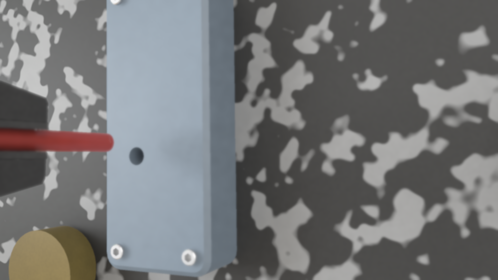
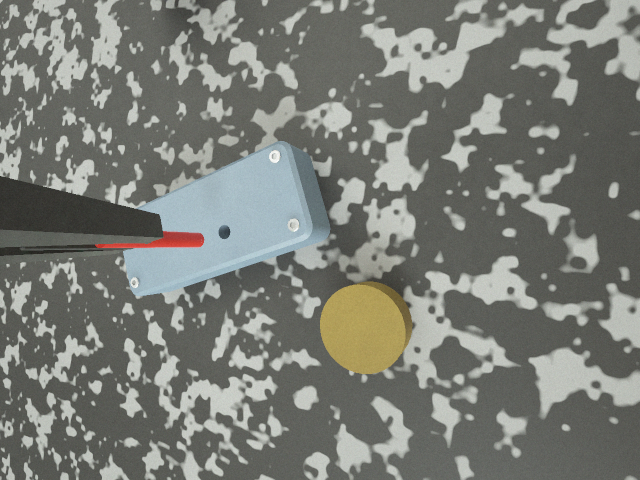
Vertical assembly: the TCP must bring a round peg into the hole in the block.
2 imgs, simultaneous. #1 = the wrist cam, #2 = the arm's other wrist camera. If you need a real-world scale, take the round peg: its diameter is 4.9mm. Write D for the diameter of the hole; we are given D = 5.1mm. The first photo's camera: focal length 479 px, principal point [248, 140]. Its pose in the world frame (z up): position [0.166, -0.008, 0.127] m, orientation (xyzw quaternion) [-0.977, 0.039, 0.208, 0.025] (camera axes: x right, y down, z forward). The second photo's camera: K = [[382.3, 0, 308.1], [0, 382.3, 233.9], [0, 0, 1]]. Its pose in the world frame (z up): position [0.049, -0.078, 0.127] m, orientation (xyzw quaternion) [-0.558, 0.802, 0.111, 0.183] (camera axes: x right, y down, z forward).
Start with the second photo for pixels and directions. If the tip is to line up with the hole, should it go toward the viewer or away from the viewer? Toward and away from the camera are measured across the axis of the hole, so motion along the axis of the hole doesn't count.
Toward
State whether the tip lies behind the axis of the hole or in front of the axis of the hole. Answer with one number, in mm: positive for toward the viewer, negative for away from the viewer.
-2.8
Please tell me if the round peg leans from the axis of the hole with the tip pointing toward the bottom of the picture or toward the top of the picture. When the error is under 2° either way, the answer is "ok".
ok
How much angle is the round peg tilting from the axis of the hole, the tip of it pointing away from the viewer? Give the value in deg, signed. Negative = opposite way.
0.4
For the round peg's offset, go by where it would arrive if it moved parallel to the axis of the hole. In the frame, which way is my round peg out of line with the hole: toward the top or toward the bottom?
bottom
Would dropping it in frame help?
No
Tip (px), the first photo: [106, 142]
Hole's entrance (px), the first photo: [136, 156]
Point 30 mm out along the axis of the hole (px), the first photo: [53, 155]
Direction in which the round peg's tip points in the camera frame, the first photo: [0.41, 0.03, 0.91]
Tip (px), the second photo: [198, 240]
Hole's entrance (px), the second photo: [224, 231]
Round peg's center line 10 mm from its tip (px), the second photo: [176, 239]
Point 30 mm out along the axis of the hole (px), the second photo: [158, 228]
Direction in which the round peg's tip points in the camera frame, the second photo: [0.41, 0.03, 0.91]
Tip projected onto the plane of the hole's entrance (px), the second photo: [217, 240]
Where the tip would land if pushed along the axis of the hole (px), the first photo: [130, 143]
